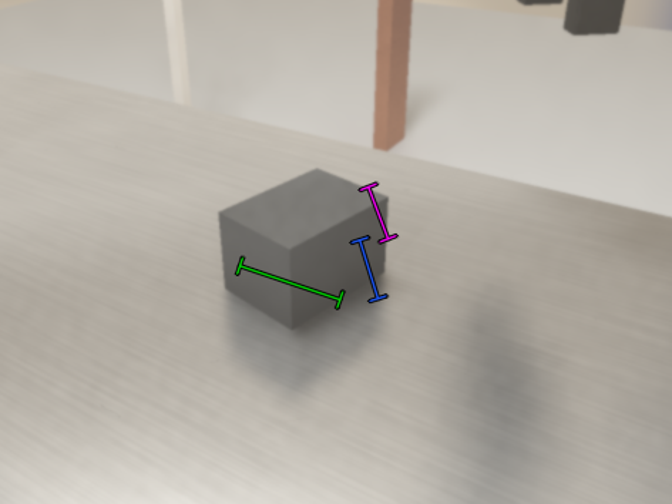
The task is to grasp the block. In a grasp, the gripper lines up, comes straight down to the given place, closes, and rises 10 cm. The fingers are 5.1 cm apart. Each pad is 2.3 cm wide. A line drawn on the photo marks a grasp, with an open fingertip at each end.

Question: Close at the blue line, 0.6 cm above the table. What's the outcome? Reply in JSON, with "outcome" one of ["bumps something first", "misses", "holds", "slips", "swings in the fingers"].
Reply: {"outcome": "bumps something first"}
